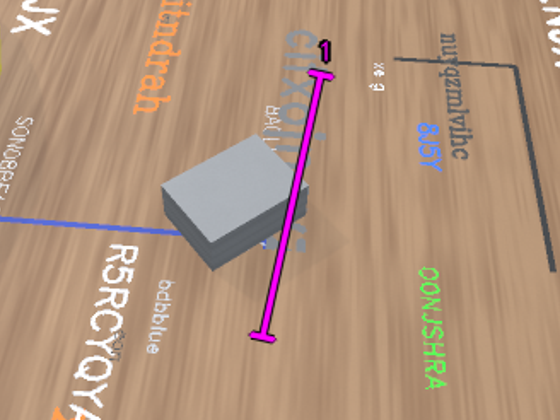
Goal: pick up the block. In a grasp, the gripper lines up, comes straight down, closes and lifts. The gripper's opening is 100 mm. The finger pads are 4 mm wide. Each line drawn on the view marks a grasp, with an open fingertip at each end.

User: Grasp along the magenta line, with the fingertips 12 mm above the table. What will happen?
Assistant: A finger catches its edge, and pushes it aside.
